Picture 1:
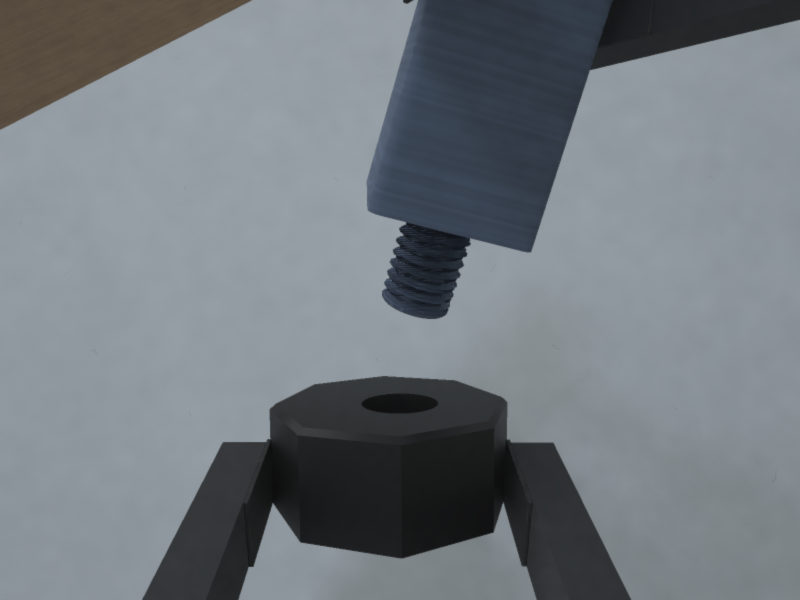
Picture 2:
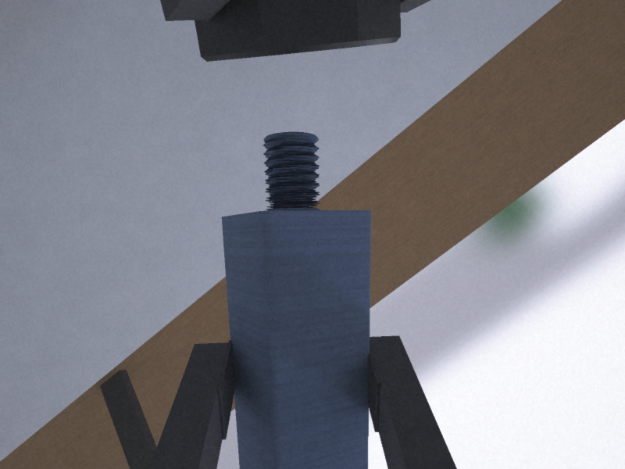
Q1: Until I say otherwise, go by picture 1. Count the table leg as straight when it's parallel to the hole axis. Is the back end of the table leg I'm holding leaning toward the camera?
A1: Yes.
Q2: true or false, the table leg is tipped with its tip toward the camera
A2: false
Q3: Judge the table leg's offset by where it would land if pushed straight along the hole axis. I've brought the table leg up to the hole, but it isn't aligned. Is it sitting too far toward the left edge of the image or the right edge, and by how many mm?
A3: The right edge, 3.4 mm
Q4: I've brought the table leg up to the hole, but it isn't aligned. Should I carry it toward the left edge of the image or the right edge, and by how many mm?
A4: The left edge, 3.4 mm
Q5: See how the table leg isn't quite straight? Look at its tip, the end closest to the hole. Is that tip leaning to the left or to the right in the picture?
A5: Left
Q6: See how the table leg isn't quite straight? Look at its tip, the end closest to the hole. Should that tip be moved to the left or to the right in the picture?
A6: Right
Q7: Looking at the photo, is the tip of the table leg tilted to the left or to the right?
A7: To the left.
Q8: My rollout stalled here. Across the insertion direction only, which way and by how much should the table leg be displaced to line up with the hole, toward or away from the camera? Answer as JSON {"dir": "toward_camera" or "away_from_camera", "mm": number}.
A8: {"dir": "toward_camera", "mm": 2.2}
